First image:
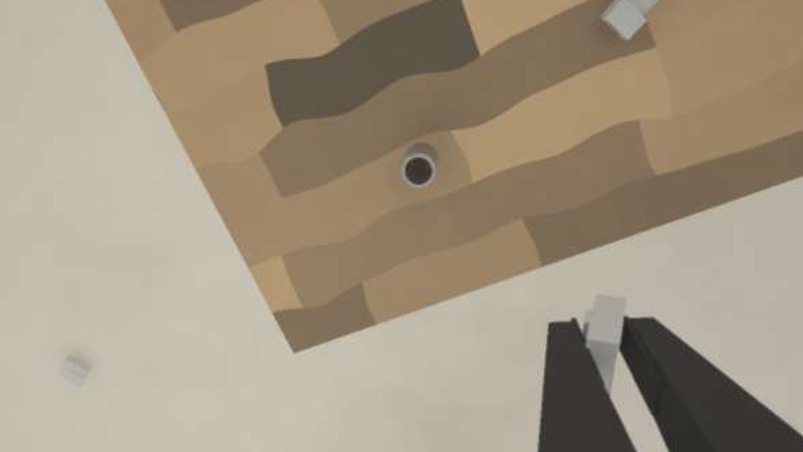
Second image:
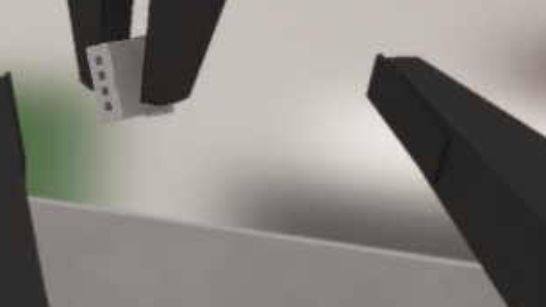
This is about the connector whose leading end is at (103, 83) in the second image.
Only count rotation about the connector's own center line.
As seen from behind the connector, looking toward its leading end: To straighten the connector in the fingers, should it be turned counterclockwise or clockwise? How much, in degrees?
20 deg counterclockwise

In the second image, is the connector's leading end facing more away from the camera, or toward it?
Toward
